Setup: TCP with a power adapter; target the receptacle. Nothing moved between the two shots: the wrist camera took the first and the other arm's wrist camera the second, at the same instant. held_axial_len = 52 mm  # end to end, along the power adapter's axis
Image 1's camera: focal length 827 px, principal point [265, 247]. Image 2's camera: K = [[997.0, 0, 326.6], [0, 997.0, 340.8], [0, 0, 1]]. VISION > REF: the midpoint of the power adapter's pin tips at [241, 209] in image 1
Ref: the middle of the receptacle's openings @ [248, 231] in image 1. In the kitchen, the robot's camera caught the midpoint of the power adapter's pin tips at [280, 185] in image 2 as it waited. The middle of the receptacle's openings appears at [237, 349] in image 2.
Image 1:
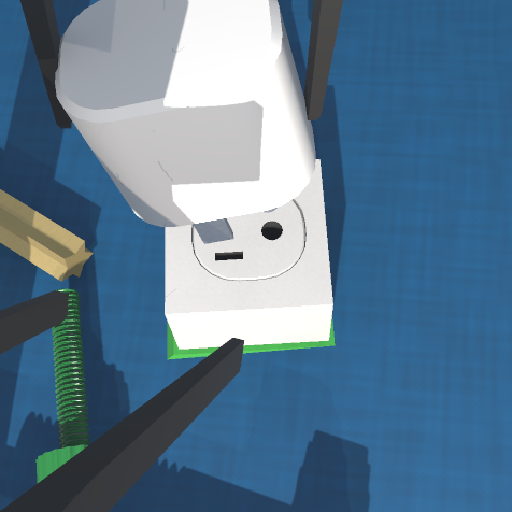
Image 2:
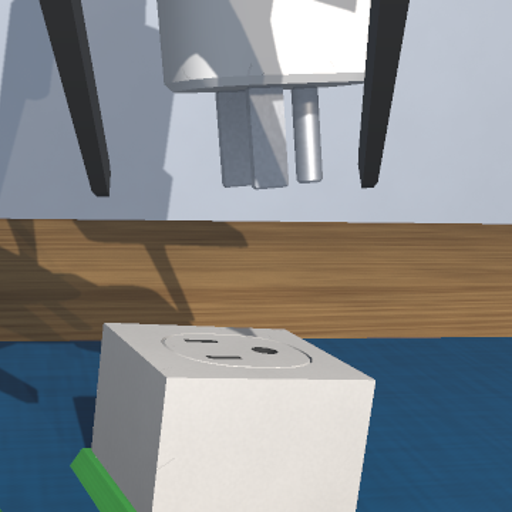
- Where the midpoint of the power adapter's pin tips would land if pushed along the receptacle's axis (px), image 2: [257, 364]
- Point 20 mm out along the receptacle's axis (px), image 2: [249, 248]
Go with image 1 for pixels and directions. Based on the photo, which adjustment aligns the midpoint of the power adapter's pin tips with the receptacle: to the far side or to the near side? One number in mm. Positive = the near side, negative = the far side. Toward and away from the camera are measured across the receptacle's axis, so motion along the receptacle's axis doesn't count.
-10.9
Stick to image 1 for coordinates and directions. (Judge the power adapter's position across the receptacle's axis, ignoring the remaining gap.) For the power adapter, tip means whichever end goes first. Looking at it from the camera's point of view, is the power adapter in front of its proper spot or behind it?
front
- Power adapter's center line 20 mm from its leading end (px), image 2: [273, 69]
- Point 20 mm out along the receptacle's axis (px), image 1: [244, 193]
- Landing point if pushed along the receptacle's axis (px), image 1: [249, 271]
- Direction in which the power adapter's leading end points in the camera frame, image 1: [0.21, 0.48, 0.85]
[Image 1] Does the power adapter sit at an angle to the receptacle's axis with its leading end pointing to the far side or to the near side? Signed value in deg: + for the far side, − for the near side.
-5.3
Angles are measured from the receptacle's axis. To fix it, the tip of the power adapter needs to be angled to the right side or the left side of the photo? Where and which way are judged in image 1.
It needs to be angled to the left side.
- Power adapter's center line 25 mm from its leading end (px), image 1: [209, 138]
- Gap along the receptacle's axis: 33.2 mm
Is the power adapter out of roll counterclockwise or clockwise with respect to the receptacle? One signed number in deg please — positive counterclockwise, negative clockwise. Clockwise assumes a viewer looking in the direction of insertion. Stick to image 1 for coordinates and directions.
+2.1
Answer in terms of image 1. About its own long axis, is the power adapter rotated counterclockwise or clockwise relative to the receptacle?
Counterclockwise
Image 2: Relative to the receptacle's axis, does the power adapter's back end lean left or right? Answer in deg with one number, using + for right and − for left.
-11.2
